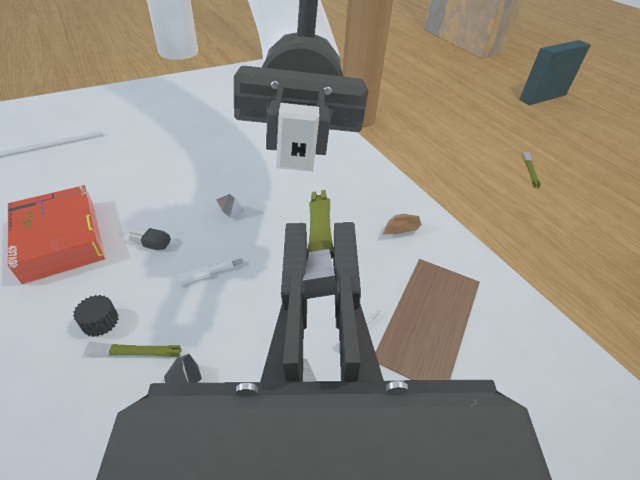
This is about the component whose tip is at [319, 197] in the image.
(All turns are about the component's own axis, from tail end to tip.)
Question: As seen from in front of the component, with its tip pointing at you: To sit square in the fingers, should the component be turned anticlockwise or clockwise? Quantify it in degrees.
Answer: 10° anticlockwise
